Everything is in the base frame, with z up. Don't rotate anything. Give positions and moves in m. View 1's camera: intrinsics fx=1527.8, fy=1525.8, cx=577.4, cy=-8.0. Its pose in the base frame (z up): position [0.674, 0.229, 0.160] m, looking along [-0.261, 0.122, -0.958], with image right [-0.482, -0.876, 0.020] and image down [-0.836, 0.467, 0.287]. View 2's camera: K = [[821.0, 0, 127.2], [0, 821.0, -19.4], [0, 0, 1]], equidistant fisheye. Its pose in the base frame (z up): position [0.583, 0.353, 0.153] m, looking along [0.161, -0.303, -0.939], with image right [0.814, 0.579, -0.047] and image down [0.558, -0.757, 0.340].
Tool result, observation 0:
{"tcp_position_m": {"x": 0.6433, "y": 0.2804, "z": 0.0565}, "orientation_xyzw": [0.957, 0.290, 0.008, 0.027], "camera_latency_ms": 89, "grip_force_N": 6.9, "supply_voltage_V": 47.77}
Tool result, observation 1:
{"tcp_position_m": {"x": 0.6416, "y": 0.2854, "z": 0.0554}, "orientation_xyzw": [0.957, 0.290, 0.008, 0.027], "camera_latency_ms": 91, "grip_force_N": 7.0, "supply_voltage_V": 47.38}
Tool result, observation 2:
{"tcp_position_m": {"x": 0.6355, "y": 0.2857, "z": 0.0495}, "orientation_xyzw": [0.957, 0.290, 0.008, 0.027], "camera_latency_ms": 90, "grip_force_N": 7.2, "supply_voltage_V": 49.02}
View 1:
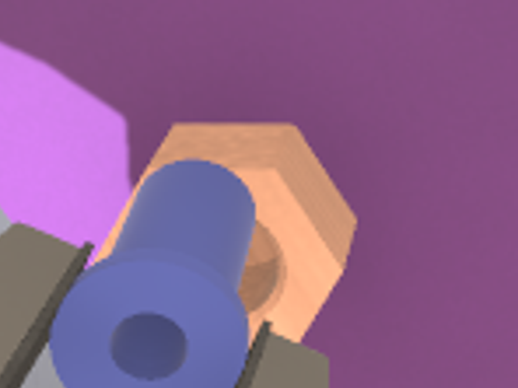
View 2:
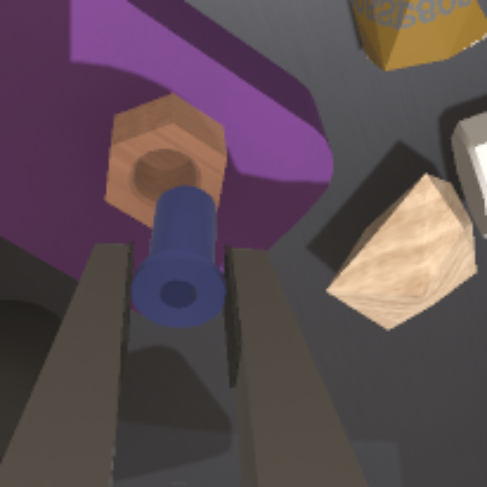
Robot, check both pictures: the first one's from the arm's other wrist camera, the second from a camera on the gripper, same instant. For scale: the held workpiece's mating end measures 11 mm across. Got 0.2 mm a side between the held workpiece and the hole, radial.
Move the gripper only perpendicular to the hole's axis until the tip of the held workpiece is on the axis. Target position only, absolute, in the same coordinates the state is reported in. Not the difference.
{"x": 0.6292, "y": 0.2879, "z": 0.0495}
